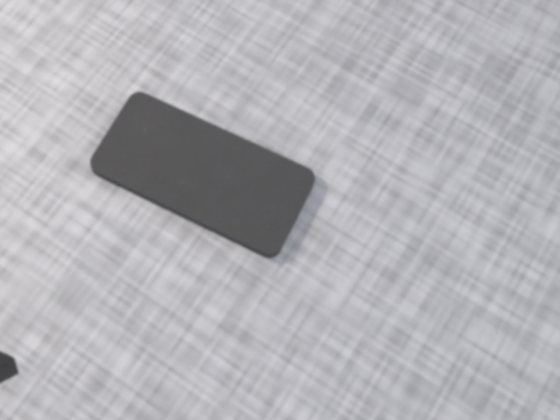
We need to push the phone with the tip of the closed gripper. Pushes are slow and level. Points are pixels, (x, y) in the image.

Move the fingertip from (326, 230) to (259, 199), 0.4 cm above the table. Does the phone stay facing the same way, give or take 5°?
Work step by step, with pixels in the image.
In the image, it goes mostly left.
The center of mass is at (202, 172).
The push's line passes through the center of mass.
Pushing left, through the center of mass, slides it with almost no turn.
Answer: Yes
